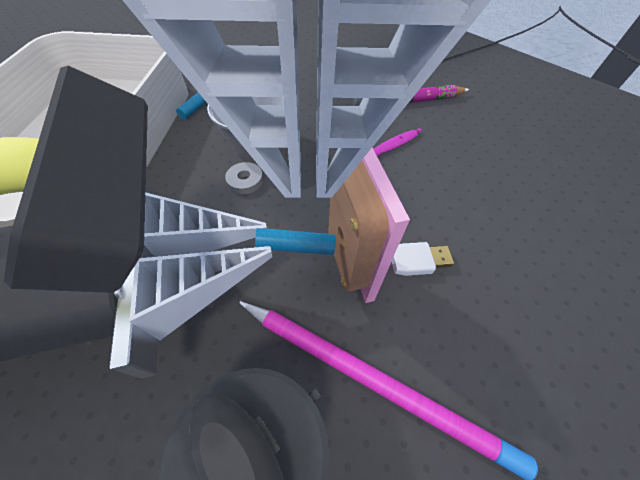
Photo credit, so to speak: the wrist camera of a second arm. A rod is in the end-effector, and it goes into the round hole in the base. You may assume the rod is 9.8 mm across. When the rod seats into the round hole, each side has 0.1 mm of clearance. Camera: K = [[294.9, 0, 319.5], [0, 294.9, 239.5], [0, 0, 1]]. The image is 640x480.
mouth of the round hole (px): (341, 238)
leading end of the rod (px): (333, 244)
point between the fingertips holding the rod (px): (268, 239)
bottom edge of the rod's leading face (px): (332, 254)
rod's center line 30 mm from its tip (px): (270, 239)
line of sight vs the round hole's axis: 78 deg
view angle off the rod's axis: 76 deg
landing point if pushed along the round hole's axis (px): (340, 243)
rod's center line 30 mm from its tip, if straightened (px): (271, 257)
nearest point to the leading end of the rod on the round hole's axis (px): (334, 240)
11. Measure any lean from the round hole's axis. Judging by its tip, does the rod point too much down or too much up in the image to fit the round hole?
down
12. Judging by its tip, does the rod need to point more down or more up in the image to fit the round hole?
up
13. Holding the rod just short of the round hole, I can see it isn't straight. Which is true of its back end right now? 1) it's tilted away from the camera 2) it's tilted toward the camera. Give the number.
2
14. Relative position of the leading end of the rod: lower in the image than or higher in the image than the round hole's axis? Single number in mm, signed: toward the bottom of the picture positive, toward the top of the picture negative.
2
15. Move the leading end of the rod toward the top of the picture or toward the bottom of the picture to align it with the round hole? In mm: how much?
up, 2 mm
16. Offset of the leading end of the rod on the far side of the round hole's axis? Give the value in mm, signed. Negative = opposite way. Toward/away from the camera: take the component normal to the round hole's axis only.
4
